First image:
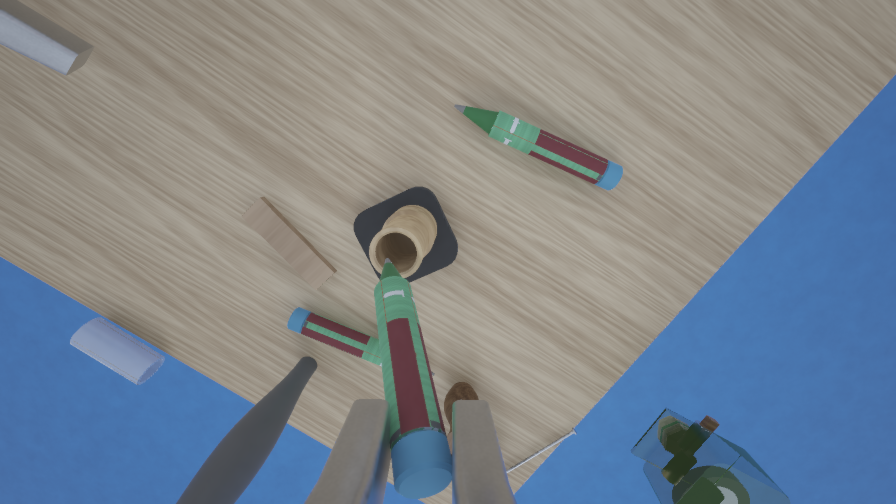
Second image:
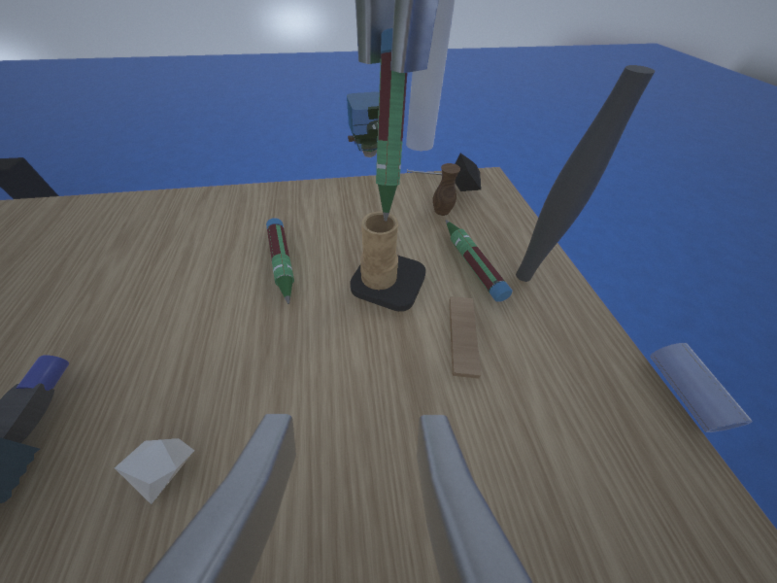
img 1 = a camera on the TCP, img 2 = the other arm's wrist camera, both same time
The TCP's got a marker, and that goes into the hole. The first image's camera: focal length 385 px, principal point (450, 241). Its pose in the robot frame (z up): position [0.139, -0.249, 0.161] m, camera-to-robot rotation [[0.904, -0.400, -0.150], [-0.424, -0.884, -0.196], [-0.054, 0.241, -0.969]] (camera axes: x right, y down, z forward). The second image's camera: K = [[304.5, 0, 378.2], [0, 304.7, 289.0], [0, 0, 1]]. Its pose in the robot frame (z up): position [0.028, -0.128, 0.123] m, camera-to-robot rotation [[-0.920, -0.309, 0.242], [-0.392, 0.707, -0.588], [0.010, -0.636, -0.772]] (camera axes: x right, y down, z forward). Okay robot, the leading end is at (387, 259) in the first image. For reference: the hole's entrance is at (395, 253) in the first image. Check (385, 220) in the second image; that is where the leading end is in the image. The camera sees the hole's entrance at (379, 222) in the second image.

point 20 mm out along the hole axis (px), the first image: (385, 267)
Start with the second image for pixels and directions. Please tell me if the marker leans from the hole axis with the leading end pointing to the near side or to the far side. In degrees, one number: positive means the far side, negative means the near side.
-23.9
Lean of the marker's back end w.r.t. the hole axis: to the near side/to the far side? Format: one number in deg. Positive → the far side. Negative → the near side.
+23.9
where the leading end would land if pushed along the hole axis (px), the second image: (385, 223)
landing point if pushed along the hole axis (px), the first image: (388, 257)
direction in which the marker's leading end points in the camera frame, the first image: [-0.23, -0.51, 0.83]
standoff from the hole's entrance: 2.3 mm
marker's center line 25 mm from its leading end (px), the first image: (393, 294)
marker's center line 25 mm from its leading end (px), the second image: (387, 180)
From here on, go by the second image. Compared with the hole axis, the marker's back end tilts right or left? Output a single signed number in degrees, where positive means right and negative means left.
+1.4
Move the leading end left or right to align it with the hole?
left
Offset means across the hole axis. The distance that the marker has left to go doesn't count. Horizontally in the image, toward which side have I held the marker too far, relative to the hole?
The right.
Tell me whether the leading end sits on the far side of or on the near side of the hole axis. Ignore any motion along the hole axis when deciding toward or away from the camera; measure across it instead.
near side
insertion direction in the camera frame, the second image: [-0.01, 0.64, 0.77]
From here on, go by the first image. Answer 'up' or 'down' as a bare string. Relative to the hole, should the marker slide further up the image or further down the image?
up
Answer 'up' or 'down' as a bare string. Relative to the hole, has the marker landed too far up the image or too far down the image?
down
